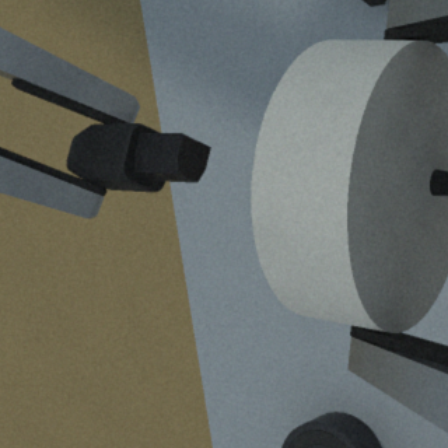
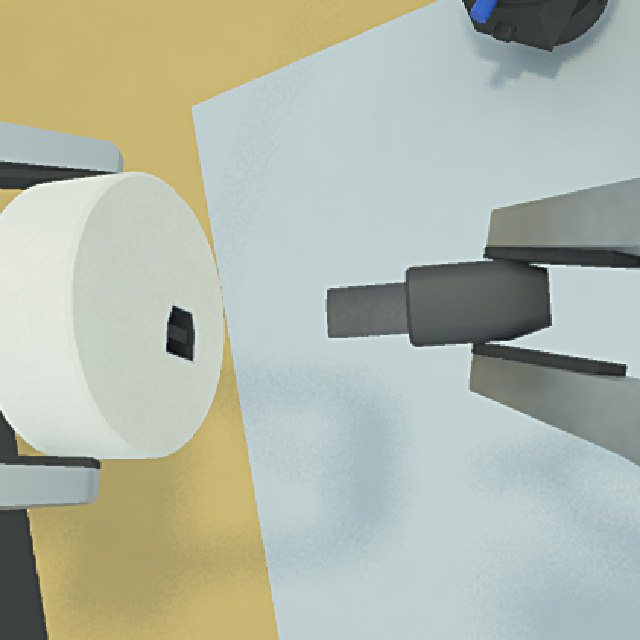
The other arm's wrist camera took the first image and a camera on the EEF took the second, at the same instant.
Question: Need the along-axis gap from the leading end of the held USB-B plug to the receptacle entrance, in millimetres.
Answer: 28.8
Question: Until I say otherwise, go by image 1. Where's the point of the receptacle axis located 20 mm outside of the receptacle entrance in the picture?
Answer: [248, 165]
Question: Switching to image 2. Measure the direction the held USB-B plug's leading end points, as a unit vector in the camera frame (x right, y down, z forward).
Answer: [-0.98, 0.07, 0.20]
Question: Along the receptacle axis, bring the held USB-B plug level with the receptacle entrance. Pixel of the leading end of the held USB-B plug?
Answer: [164, 326]
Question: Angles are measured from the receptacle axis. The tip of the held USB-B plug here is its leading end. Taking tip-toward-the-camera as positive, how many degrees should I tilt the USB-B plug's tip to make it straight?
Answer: -9 degrees
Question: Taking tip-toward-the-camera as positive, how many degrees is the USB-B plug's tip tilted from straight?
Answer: 9 degrees
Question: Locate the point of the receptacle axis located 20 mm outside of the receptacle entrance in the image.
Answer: [292, 325]
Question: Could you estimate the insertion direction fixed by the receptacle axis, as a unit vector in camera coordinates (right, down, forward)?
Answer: [-0.94, 0.06, 0.35]
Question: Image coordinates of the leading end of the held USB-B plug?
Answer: [332, 314]
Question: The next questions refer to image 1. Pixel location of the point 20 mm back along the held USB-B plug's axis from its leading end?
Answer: [122, 157]
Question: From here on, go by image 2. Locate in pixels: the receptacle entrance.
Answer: [180, 333]
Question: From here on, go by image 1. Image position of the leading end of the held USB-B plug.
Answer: [192, 159]
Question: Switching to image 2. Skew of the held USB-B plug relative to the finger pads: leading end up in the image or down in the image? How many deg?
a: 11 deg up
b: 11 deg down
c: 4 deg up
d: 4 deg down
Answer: b
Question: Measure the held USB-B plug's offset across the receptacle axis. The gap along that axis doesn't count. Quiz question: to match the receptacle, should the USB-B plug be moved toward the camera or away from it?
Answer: Away from it
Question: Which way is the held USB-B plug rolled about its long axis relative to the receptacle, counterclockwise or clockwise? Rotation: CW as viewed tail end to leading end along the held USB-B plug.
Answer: Counterclockwise
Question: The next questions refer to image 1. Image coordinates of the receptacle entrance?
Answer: [346, 174]
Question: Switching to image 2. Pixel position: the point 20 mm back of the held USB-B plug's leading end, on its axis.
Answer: [466, 303]
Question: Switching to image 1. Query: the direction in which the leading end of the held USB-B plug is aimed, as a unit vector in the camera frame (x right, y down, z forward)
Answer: [0.74, 0.06, -0.67]
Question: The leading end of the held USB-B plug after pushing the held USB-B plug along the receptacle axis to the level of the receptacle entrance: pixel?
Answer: [332, 172]
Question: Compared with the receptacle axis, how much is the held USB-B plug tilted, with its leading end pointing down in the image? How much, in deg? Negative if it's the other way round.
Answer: -3
